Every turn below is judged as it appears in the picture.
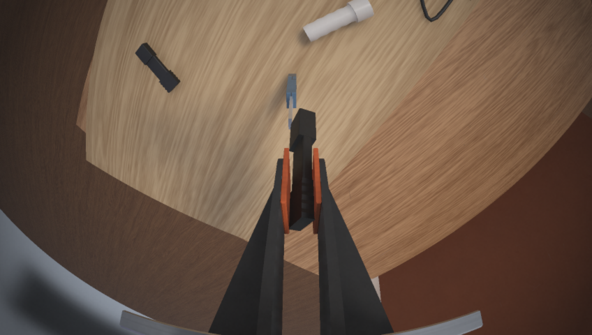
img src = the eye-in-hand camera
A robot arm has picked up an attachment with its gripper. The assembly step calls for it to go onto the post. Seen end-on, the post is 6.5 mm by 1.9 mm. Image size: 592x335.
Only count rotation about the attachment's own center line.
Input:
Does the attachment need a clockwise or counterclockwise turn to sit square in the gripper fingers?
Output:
counterclockwise
